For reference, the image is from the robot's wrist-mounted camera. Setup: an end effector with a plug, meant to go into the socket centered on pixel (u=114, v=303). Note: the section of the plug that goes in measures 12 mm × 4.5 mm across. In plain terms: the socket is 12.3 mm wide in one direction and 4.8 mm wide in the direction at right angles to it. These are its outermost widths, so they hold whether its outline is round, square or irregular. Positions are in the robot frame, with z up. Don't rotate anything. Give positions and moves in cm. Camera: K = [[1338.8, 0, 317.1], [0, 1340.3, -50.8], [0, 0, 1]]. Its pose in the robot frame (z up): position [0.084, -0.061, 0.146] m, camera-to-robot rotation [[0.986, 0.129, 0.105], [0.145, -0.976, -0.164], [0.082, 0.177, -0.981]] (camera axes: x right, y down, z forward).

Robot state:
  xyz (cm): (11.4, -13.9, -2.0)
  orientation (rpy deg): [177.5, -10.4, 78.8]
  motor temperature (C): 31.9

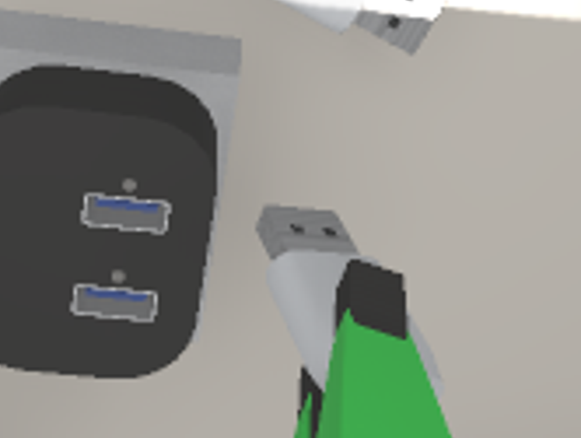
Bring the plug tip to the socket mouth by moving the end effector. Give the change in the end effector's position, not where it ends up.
(-2.5, -2.2, -1.3)
